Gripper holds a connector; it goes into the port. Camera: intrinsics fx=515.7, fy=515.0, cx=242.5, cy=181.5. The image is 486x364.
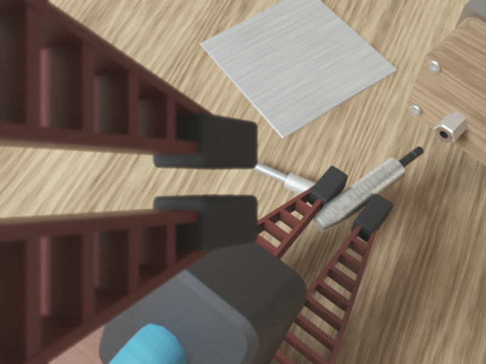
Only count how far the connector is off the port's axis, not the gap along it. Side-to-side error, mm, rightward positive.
-2 mm
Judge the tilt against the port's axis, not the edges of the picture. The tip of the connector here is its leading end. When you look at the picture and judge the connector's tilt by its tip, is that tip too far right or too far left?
The tip is too far right.
